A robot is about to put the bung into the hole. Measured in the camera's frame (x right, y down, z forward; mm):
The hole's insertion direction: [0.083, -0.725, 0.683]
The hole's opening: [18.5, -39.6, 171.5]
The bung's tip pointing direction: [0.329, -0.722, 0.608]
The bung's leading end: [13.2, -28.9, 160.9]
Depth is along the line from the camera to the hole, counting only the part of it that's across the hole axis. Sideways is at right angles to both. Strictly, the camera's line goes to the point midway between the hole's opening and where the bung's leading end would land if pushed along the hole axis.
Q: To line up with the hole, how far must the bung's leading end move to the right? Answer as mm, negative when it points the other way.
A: 4.0

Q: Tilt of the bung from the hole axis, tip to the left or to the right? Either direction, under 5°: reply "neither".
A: Right

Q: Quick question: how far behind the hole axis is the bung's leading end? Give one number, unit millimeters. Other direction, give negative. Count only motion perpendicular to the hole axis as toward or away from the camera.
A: -0.6

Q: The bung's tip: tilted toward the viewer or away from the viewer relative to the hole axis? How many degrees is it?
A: Toward, 2°
